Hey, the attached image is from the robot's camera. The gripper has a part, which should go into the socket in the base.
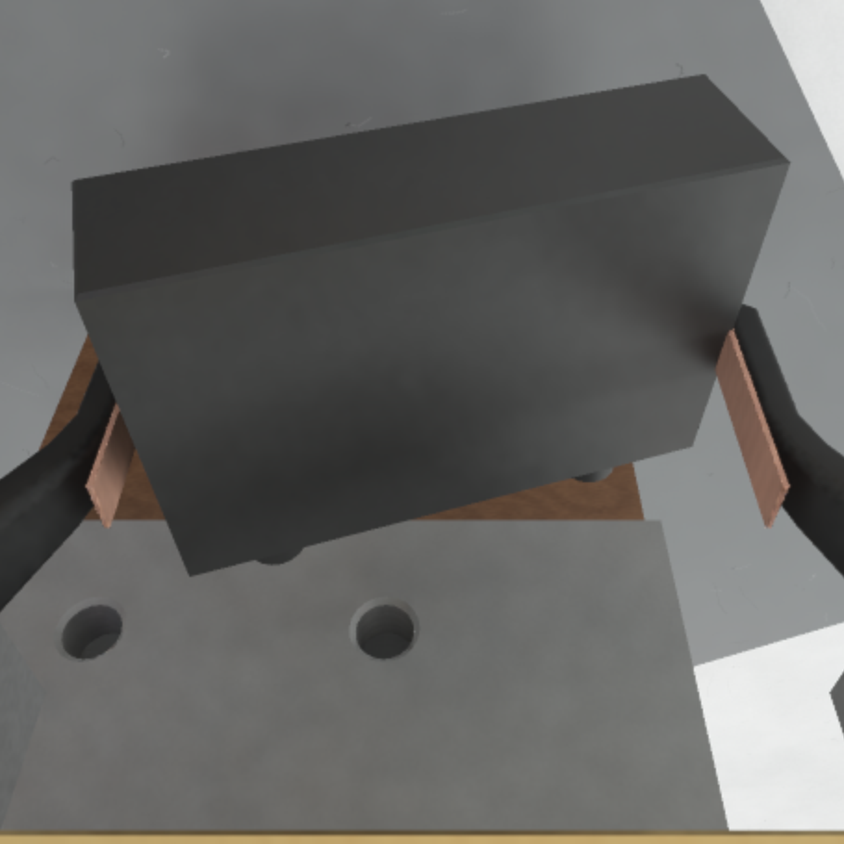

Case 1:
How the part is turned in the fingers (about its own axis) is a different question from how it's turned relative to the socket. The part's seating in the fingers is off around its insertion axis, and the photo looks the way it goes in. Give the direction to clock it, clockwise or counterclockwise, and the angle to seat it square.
clockwise, 16.6°

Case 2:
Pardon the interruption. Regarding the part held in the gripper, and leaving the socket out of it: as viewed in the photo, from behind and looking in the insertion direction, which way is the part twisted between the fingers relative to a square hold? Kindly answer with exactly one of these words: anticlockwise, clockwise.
anticlockwise

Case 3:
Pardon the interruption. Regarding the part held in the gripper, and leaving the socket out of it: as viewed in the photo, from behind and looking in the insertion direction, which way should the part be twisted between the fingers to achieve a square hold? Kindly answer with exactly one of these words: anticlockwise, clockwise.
clockwise

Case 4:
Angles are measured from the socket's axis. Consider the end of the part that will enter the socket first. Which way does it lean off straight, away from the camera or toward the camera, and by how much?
Away from the camera, 3.3°

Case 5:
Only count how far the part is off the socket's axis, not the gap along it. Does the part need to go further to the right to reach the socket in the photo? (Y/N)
N

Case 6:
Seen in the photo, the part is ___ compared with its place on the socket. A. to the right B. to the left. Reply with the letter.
A

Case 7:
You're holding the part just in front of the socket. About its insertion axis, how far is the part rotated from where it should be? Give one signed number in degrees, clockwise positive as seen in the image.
-16.6°

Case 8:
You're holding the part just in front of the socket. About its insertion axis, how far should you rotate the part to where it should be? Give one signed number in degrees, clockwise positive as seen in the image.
+16.6°

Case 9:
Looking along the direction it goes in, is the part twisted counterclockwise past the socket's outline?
Yes.
